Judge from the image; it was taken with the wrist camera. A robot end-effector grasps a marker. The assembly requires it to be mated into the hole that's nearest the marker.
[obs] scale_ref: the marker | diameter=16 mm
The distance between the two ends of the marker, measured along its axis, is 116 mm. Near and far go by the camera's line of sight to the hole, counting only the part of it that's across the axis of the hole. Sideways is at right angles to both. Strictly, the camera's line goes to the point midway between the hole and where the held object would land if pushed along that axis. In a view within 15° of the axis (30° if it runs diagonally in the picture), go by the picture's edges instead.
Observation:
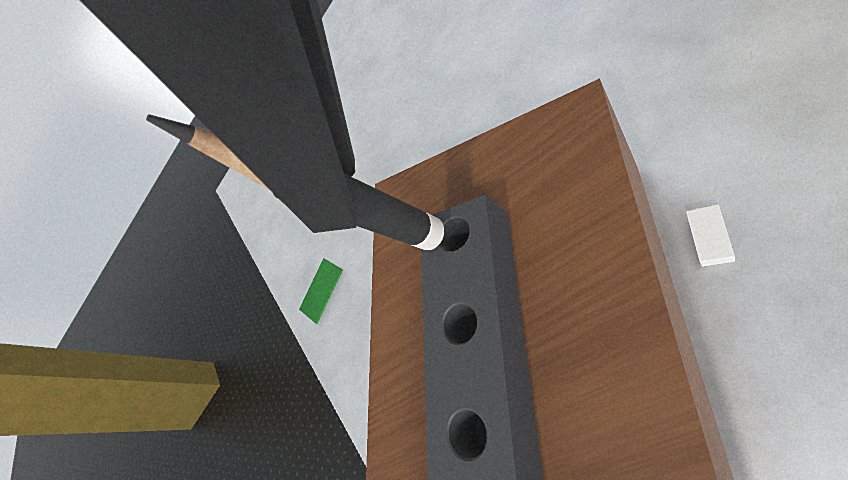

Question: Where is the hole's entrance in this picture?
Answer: (453, 233)
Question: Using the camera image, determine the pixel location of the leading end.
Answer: (430, 233)
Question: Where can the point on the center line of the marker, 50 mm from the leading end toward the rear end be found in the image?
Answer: (352, 201)
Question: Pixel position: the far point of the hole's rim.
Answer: (441, 227)
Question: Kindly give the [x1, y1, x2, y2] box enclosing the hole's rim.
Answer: [438, 217, 468, 250]
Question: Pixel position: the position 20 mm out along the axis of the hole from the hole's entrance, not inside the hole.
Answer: (427, 218)
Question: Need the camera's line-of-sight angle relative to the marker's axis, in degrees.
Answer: 38°
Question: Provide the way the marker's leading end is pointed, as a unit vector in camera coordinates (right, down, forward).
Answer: [0.58, 0.22, 0.78]
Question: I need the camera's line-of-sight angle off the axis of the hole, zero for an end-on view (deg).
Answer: 39°
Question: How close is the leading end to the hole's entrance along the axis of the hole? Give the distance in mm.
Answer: 5 mm
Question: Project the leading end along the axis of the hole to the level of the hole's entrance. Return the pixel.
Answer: (436, 237)
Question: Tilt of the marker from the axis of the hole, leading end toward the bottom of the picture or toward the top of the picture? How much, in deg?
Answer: Up, 4°
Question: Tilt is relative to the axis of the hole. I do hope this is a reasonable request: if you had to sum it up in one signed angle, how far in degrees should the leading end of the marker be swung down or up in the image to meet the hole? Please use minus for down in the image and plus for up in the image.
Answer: -4°
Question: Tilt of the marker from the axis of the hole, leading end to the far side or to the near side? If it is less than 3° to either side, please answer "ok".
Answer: Far side
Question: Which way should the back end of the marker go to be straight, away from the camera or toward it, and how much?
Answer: Away from the camera, 5 degrees.
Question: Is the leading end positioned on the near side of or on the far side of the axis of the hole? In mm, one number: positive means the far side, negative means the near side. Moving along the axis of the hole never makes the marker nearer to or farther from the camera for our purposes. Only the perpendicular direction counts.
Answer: 8
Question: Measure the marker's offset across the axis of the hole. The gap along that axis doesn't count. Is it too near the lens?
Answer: No
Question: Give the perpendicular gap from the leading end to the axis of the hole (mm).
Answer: 9 mm
